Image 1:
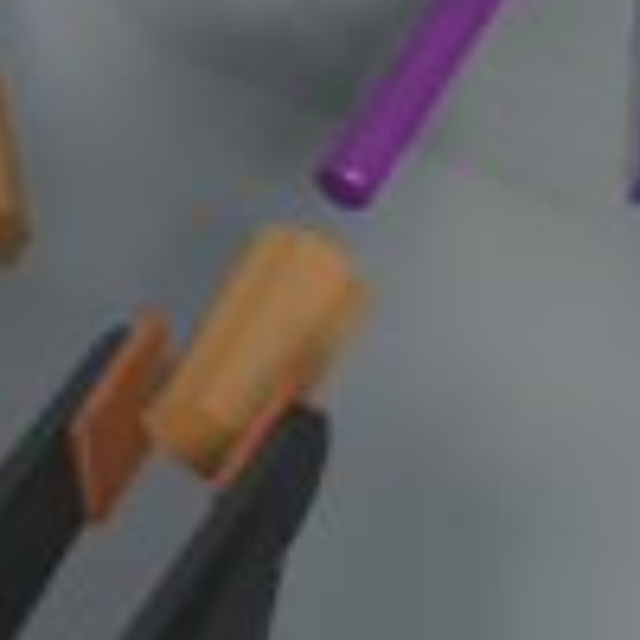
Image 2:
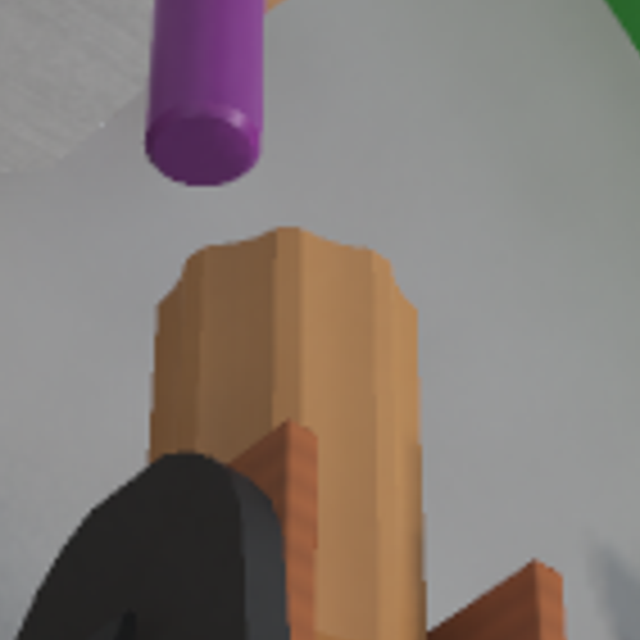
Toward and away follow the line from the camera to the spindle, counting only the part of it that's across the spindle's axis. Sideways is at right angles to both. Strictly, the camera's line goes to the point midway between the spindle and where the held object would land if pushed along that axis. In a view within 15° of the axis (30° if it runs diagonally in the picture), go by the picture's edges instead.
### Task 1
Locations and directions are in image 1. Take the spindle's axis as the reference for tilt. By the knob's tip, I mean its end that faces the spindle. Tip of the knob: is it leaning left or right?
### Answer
Left.
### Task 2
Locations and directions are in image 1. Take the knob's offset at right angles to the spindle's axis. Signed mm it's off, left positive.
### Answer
-2 mm
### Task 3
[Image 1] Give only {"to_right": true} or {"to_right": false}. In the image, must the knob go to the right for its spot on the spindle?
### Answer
{"to_right": false}
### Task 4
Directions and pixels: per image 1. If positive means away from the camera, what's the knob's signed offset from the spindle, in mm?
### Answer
-5 mm
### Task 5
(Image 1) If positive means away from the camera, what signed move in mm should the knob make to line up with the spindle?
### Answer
+5 mm
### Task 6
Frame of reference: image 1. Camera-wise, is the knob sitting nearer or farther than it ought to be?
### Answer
nearer
